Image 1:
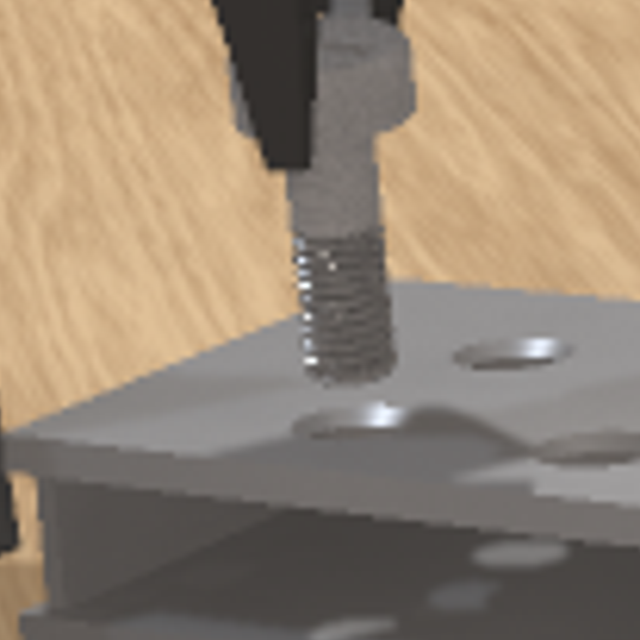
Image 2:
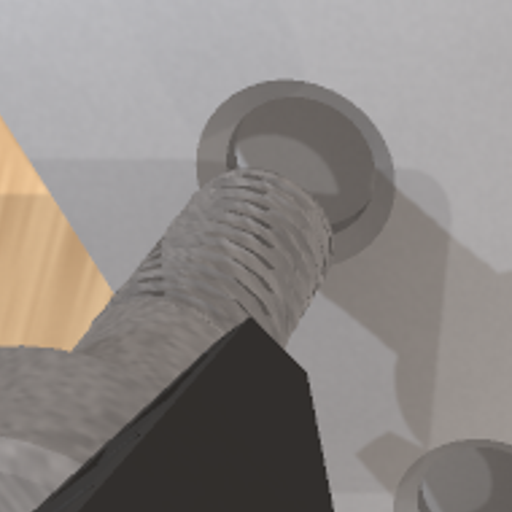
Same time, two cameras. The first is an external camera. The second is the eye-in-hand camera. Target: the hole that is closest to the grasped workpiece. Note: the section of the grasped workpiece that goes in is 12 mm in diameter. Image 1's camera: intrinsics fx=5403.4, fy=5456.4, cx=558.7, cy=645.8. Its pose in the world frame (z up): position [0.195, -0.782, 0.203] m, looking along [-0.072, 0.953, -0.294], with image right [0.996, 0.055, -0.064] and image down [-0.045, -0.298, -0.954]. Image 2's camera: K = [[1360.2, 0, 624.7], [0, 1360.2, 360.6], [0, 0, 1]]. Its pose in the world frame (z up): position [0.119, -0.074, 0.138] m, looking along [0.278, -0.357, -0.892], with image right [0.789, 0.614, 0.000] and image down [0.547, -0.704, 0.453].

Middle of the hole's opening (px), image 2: (296, 177)
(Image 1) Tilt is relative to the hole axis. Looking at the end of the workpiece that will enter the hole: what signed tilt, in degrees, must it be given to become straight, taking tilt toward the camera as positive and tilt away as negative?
9°
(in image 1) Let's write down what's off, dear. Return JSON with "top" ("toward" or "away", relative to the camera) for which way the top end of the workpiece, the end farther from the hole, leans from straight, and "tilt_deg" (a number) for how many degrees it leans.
{"top": "toward", "tilt_deg": 9}
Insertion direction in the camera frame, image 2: [0.00, -0.45, 0.89]
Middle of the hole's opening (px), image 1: (355, 423)
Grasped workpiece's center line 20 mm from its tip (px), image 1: (336, 220)
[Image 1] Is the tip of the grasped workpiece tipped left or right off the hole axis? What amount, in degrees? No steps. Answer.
1° right
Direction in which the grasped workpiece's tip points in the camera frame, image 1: [0.08, 0.89, 0.44]
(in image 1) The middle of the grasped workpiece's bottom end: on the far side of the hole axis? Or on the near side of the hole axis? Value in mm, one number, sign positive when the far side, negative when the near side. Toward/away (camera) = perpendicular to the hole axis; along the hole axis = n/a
-2.2
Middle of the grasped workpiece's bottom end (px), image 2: (264, 231)
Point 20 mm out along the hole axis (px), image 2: (235, 271)
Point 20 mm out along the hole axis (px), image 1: (343, 268)
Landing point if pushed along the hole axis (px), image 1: (356, 427)
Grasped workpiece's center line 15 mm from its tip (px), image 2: (196, 333)
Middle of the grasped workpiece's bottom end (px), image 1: (351, 368)
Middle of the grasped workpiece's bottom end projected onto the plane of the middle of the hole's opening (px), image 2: (285, 198)
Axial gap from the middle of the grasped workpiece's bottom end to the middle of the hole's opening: 7.6 mm
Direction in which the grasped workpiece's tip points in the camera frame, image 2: [0.10, -0.55, 0.83]
